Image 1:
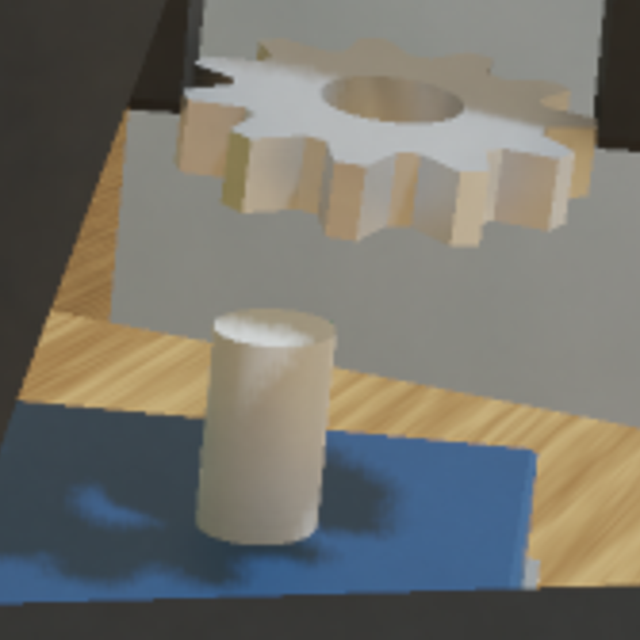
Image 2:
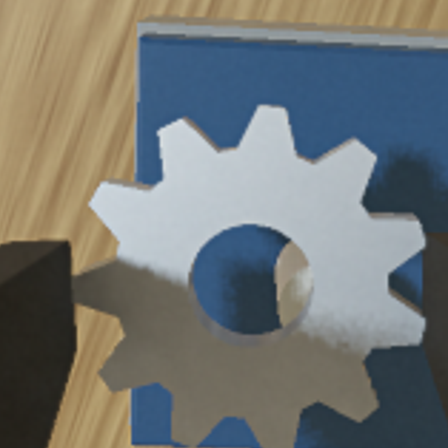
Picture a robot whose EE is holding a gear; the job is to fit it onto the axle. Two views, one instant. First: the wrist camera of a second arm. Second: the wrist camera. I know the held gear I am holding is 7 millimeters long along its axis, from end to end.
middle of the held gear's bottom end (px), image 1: (383,169)
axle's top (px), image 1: (275,327)
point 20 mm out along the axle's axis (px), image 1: (293,140)
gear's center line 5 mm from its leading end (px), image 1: (389,122)
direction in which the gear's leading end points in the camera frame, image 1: [-0.15, 0.97, 0.17]
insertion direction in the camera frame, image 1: [-0.11, 0.99, 0.08]
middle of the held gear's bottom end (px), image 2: (252,276)
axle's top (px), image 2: (323,308)
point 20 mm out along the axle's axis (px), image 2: (333,350)
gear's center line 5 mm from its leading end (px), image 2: (251,283)
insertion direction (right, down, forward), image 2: [-0.03, -0.27, 0.96]
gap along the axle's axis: 20.2 mm
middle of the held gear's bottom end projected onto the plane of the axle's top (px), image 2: (252,241)
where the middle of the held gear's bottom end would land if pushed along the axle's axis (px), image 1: (363,364)
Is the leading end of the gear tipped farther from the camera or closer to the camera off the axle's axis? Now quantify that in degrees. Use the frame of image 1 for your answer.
farther, 5°
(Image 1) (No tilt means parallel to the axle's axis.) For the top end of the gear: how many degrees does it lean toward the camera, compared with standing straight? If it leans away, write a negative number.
+5°
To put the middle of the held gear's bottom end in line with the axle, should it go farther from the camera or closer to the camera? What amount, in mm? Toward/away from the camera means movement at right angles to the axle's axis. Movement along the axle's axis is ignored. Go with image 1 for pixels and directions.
farther, 10.1 mm
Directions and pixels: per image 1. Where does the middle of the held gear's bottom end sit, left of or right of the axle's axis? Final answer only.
right
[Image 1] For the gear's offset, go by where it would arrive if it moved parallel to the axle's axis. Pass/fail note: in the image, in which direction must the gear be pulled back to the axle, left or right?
Left
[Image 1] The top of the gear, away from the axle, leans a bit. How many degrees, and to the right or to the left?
2° to the right
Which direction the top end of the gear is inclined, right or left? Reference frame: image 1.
It is inclined to the right.
